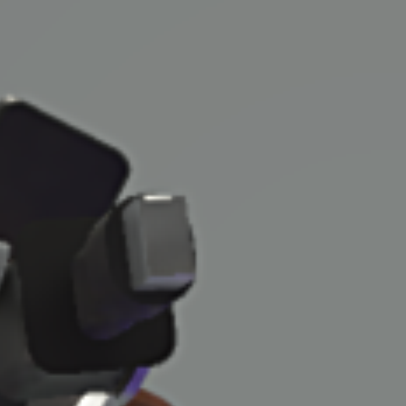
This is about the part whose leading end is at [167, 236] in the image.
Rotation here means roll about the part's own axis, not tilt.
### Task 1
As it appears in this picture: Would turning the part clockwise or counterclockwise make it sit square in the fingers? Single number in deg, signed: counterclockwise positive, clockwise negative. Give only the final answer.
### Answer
-25.9
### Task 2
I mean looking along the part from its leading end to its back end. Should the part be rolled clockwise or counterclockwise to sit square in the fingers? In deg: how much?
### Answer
clockwise, 25.9 degrees
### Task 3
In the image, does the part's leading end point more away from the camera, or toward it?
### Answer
toward
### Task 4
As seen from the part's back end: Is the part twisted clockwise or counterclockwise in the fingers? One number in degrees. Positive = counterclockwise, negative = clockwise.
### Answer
-25.9
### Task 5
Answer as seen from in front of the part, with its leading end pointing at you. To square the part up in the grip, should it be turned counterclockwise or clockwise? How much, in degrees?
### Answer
clockwise, 25.9 degrees
